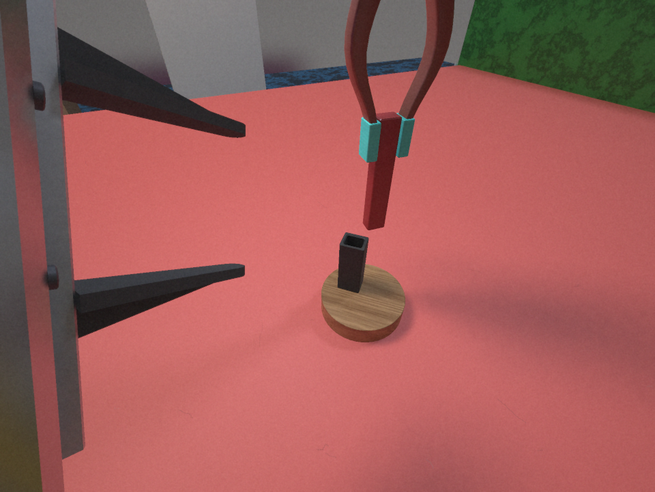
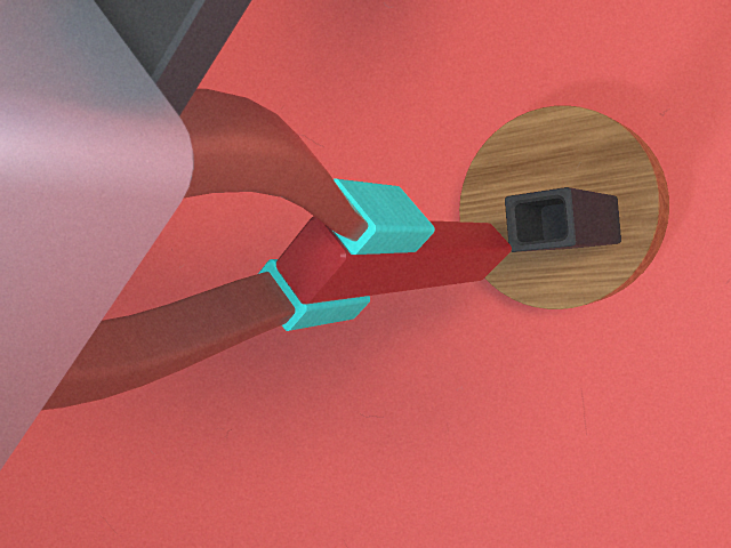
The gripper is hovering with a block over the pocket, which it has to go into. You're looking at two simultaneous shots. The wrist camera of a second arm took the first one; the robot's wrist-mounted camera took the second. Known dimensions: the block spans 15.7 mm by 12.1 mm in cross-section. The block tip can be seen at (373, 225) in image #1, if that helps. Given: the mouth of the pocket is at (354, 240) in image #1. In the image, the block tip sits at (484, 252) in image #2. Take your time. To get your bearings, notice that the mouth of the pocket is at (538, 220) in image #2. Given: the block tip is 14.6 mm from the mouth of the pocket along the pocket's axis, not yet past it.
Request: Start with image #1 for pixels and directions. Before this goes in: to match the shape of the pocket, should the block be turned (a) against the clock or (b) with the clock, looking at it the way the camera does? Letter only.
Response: b
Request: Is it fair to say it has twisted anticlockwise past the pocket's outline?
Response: Yes
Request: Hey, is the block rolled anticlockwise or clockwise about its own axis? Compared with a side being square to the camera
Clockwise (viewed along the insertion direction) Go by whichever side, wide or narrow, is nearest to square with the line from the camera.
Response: Anticlockwise
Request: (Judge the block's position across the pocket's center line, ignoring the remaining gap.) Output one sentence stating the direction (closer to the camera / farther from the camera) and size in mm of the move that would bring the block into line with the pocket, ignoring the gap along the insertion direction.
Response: Move it 6 mm closer to the camera.
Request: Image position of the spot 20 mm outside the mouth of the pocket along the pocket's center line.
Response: (356, 222)
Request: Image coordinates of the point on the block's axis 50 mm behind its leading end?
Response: (380, 171)
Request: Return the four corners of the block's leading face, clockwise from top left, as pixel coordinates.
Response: (363, 223), (378, 220), (383, 227), (368, 230)
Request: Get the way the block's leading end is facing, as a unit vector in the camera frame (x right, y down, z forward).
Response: [0.00, 0.74, 0.67]
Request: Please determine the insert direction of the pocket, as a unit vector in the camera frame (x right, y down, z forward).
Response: [-0.01, 0.74, 0.67]
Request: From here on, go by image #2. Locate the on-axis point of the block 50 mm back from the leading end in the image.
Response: (404, 255)
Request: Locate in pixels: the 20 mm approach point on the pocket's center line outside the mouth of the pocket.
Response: (515, 219)
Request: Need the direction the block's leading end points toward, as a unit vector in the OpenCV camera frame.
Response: [0.55, -0.05, 0.83]
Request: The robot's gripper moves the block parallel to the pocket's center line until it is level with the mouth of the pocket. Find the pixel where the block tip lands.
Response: (502, 251)
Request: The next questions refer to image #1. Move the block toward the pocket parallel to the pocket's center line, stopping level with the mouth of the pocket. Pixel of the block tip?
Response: (371, 238)
